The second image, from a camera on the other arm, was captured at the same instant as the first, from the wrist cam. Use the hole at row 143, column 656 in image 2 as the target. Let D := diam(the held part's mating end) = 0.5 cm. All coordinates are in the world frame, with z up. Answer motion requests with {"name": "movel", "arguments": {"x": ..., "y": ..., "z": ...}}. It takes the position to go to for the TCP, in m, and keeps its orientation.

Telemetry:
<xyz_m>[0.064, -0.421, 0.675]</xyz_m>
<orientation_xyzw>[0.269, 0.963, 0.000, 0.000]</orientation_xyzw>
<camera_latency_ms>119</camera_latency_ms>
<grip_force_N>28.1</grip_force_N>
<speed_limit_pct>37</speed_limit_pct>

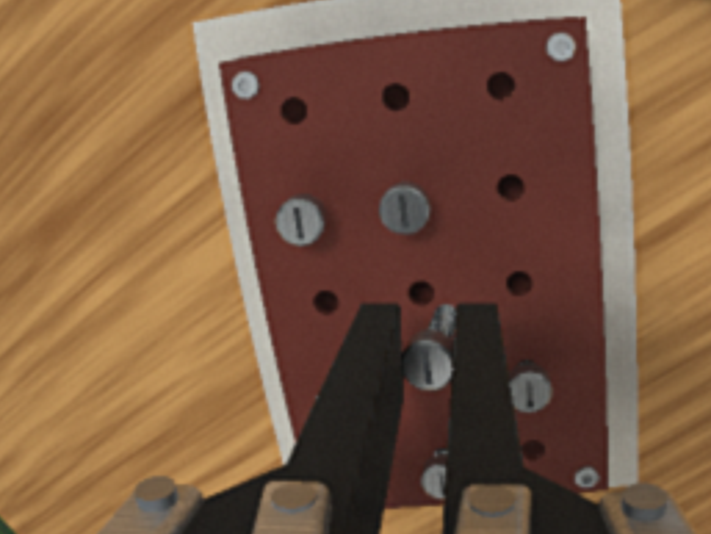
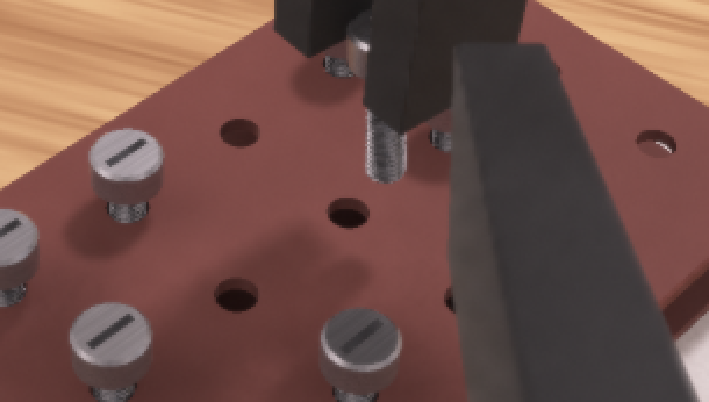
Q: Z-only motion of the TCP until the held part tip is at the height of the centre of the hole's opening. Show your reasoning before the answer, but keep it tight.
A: Now at [0.064, -0.421, 0.675]
Move by [0.000, 0.000, -0.013]
x: 0.064 + 0.000 = 0.064
y: -0.421 + 0.000 = -0.421
z: 0.675 - 0.013 = 0.662
Answer: {"name": "movel", "arguments": {"x": 0.064, "y": -0.421, "z": 0.662}}
